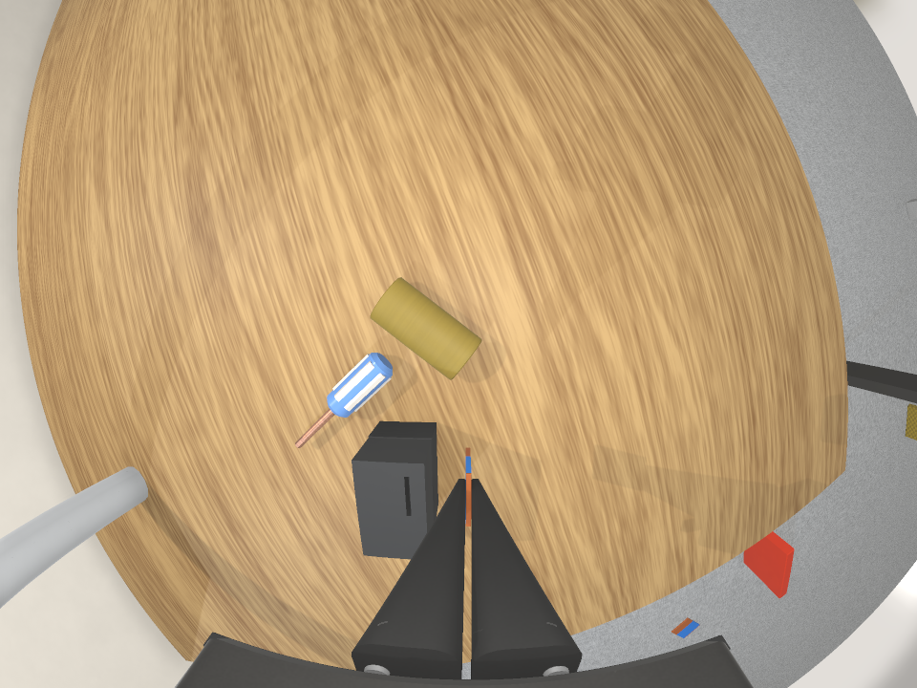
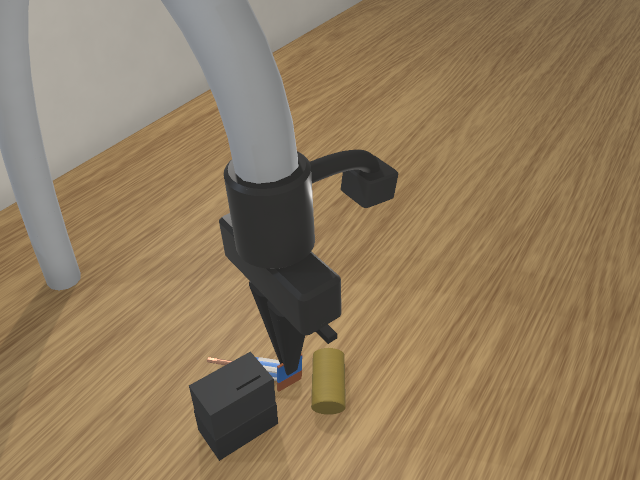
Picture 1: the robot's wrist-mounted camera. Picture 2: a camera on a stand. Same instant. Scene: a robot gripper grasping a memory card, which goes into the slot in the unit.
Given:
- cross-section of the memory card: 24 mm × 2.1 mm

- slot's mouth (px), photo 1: (407,496)
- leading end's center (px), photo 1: (467,470)
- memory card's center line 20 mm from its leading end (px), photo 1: (468,488)
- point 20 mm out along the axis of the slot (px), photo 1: (401,516)
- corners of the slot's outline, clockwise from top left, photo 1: (404,476), (409,476), (411,516), (406,515)
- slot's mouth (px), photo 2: (248,382)
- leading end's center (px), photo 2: (289,384)
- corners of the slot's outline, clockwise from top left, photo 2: (235,388), (259,374), (261,376), (237,390)
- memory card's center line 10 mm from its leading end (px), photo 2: (289,377)
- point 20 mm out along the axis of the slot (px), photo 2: (246,368)
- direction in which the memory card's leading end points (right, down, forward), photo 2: [-0.04, 0.78, 0.62]
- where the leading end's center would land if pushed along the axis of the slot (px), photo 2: (290,393)
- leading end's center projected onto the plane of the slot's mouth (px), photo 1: (467,460)

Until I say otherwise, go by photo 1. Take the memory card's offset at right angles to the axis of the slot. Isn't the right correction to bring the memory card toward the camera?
No

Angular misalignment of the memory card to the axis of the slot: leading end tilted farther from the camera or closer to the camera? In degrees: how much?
3 degrees farther

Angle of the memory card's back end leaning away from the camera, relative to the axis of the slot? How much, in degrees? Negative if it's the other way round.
-3

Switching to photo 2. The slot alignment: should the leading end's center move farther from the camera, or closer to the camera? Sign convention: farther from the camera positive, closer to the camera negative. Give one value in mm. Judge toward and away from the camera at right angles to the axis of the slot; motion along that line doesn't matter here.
17

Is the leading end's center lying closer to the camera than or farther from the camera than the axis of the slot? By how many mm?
17 mm closer
